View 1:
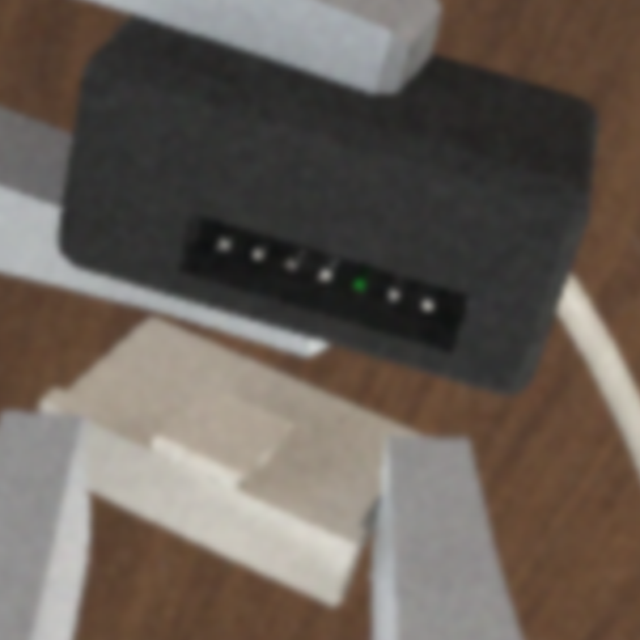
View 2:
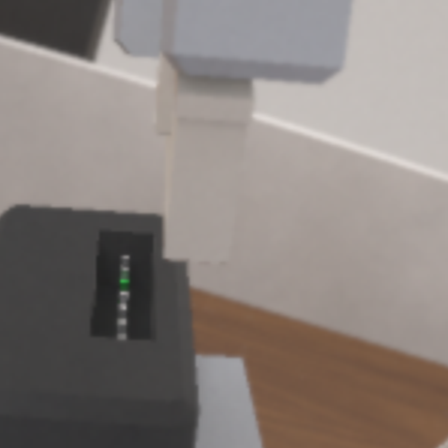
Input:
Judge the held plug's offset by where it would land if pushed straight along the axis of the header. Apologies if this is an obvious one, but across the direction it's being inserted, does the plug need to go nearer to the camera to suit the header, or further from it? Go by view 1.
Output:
nearer
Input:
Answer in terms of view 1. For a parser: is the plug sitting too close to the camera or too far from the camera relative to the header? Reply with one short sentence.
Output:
It is too far from the camera.
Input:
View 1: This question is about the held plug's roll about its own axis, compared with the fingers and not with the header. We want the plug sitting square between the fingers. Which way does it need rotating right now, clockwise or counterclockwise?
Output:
It needs rotating counterclockwise, by 10°.
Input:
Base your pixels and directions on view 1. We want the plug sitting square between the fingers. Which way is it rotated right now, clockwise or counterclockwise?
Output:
Right now it's rotated clockwise, by 10°.
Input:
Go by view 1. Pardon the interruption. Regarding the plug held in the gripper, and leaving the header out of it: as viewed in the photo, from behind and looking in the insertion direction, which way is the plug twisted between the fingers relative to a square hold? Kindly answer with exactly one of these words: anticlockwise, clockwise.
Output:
clockwise
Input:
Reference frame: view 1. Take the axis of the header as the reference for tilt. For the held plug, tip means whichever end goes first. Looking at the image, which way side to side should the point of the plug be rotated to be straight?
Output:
Left
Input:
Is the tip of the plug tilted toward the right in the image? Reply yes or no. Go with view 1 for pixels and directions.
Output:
yes
